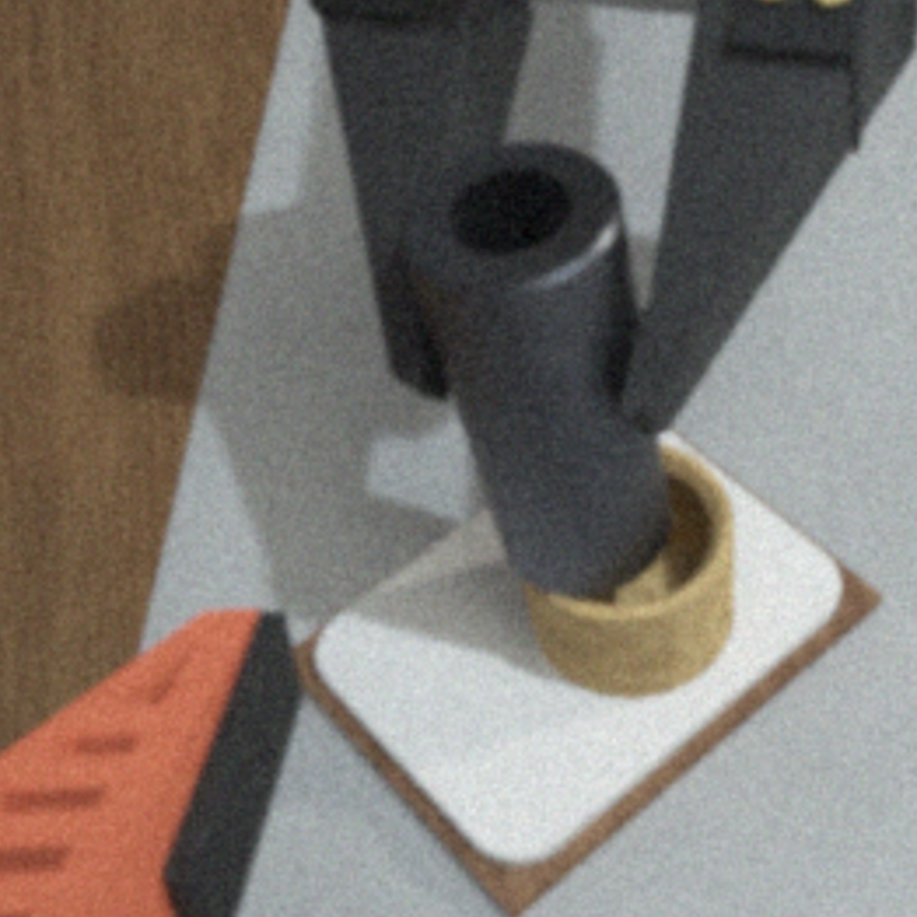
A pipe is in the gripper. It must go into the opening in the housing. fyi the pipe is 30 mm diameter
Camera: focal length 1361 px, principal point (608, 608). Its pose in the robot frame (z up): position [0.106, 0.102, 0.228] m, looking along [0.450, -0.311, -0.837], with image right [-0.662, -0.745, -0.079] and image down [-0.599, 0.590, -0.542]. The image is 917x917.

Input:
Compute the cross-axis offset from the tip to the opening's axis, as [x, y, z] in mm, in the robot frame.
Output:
[-3.9, -5.3, 0.0]
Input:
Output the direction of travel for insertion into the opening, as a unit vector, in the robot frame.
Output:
[0.00, 0.00, -1.00]
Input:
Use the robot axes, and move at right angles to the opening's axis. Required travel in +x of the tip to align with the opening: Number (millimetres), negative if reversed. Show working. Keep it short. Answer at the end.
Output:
Move right ≈ 6.5 mm, along [-0.58, -0.82, 0.00]
Move away from the camera ≈ -0.1 mm, along [0.82, -0.58, 0.00]
x: 6.5 × -0.58 + -0.1 × 0.82 = -3.9 mm
=> -3.9
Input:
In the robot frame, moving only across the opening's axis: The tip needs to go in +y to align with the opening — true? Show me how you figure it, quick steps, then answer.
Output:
Move right ≈ 6.5 mm, along [-0.58, -0.82, 0.00]
Move away from the camera ≈ -0.1 mm, along [0.82, -0.58, 0.00]
y: 6.5 × -0.82 + -0.1 × -0.58 = -5.3 mm
=> No
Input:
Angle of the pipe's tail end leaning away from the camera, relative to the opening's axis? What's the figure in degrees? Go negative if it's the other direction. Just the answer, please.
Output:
+1
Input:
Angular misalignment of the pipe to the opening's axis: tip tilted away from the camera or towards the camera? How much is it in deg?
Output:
Towards, 1°
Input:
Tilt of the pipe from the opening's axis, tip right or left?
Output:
Right
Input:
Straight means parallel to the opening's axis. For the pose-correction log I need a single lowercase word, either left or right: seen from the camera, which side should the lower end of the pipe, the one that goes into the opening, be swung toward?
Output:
left
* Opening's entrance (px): (623, 525)
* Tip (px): (586, 525)
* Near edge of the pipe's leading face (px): (594, 595)
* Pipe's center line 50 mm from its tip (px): (535, 318)
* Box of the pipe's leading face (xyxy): [501, 459, 671, 596]
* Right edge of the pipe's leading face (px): (670, 511)
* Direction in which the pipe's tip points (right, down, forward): [0.13, 0.55, 0.83]
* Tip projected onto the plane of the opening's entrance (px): (586, 529)
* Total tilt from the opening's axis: 3°
